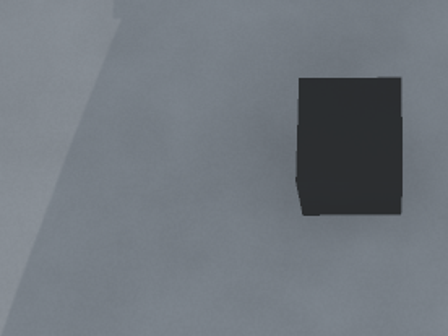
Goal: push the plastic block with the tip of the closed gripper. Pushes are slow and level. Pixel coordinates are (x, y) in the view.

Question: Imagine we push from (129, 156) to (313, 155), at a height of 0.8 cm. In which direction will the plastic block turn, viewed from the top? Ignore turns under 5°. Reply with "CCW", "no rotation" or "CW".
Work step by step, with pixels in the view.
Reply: In the view, it goes mostly right.
The center of mass is at (351, 147). Projected to the push's height, it's at (351, 155).
The push's line passes through the center of mass.
Pushing right, through the center of mass, slides it with almost no turn.
Answer: no rotation
